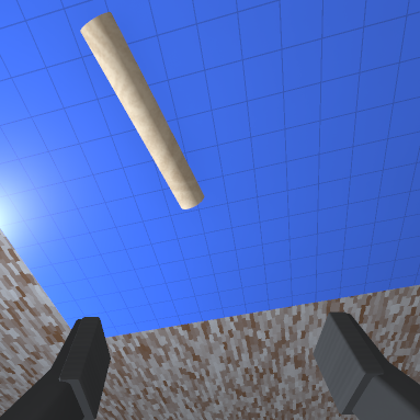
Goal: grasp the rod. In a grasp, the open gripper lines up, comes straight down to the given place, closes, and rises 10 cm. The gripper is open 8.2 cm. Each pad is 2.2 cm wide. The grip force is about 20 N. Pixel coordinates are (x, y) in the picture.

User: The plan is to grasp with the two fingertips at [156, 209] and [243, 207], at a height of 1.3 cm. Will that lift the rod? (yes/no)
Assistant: no
